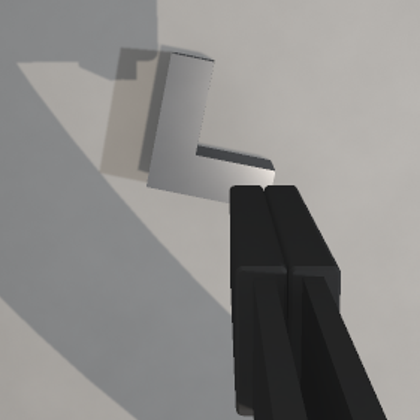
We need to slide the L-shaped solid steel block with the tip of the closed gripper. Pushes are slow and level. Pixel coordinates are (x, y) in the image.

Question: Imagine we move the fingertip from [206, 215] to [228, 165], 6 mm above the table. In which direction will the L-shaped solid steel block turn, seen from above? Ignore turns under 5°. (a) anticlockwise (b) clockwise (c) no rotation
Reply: a
